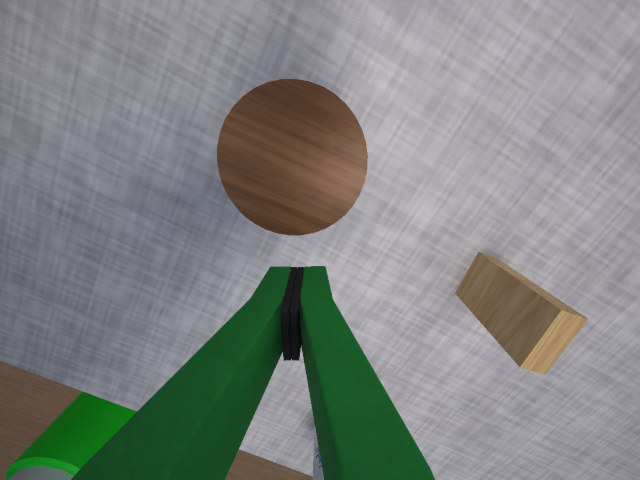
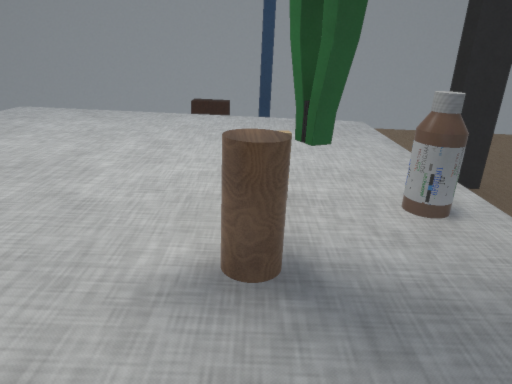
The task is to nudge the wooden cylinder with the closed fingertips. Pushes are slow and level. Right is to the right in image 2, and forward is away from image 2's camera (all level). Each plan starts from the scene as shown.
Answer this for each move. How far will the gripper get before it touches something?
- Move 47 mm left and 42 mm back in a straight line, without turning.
About 16 mm
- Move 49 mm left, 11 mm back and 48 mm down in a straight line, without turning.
About 22 mm
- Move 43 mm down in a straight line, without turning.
All the way
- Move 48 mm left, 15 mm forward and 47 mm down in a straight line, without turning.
About 30 mm
